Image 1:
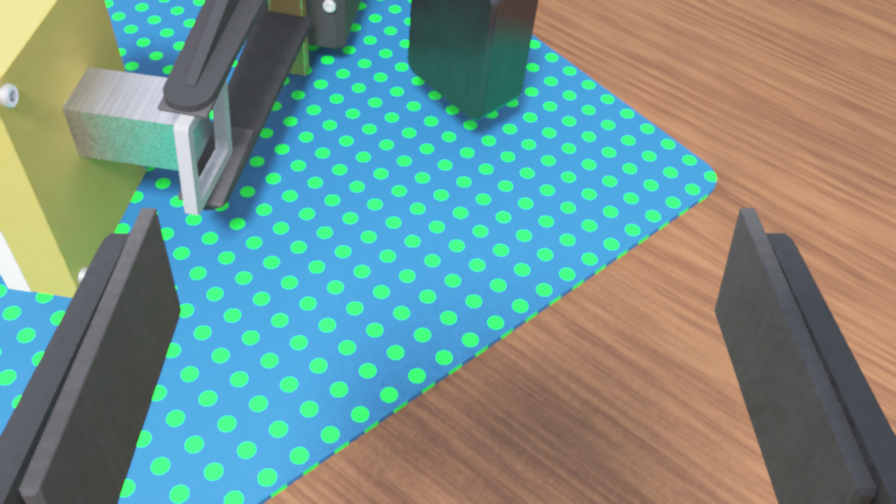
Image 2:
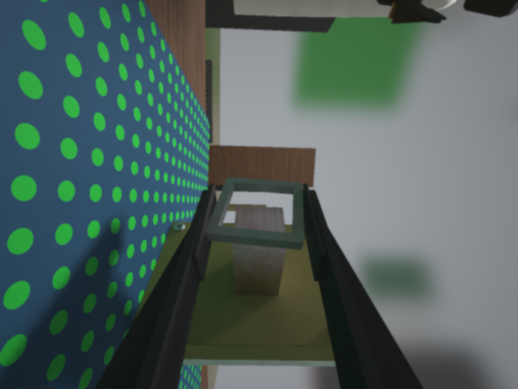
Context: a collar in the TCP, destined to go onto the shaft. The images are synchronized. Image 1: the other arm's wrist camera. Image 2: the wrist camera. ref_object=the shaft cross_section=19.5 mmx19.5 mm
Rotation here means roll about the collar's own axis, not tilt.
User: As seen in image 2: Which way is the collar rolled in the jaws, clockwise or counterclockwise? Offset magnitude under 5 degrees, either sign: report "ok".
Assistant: Clockwise

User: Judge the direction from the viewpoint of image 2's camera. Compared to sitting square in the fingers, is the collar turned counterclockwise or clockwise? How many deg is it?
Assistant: 7 degrees clockwise

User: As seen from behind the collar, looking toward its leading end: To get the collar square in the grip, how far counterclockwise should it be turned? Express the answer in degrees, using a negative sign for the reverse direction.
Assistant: 7
